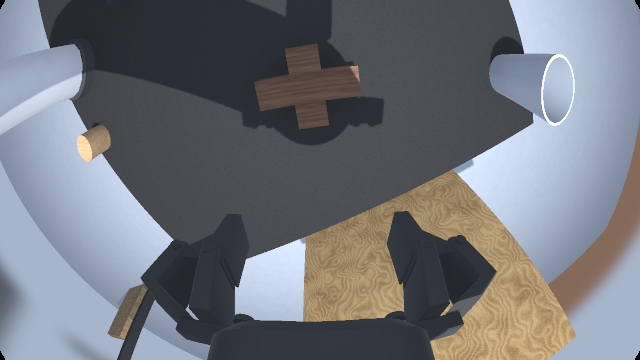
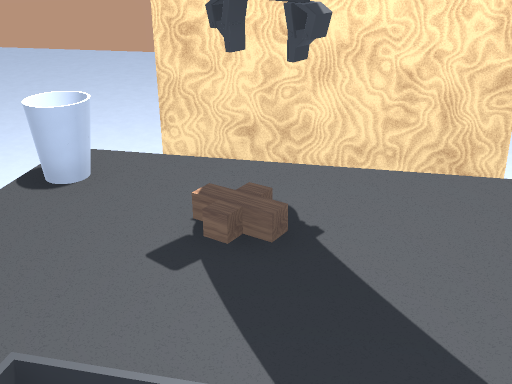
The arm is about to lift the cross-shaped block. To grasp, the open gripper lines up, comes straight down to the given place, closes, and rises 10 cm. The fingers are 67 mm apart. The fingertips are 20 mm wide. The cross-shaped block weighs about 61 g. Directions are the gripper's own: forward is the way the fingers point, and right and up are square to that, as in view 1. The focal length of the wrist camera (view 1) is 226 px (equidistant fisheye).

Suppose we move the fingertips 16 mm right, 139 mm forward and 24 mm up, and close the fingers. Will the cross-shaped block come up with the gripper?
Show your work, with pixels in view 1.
Open fingertips: (297, 109) and (367, 109)
Their height above the table: 12 mm
Way in: a finger hits the cross-shaped block at (295, 104).
Answer: No

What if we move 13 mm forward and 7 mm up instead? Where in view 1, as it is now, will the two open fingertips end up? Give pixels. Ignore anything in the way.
(249, 201) and (385, 199)

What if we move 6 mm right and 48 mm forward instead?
(274, 179) and (379, 177)

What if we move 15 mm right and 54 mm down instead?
(289, 293) and (395, 287)

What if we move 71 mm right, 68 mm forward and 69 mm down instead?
(360, 234) and (428, 229)
